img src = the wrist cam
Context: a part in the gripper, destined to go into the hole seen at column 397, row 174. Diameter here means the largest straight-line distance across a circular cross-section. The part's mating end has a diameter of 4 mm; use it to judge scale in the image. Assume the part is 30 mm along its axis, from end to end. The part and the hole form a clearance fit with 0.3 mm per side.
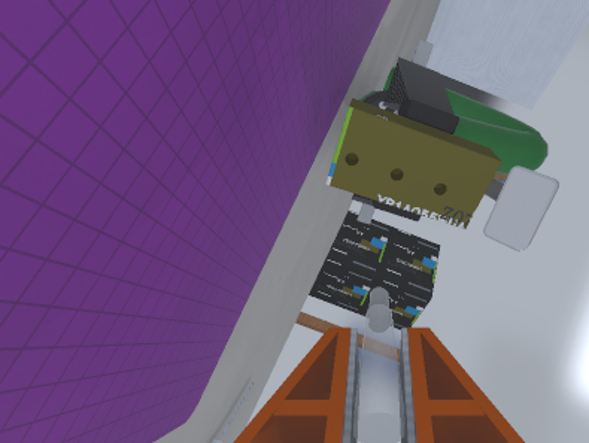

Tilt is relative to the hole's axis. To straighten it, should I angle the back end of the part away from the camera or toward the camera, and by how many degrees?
Away from the camera, 2 degrees
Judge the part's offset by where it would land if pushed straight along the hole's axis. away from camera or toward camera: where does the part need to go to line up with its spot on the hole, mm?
toward camera, 4.3 mm
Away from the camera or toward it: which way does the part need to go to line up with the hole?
toward
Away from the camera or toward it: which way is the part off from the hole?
away
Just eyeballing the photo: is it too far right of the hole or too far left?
It's too far left.
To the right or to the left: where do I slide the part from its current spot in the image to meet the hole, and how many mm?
To the right, 6.1 mm
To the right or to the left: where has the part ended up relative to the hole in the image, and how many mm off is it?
To the left, 6.1 mm
